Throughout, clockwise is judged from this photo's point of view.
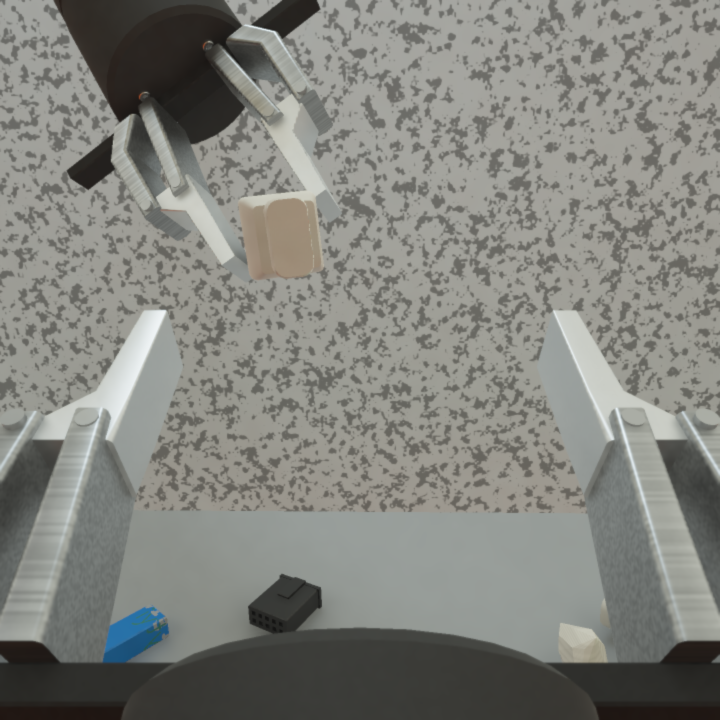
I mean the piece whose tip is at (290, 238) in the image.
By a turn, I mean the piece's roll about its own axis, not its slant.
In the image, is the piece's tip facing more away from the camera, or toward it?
toward
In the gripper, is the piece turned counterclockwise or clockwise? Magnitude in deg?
clockwise, 29 degrees
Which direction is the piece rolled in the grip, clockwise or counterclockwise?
clockwise
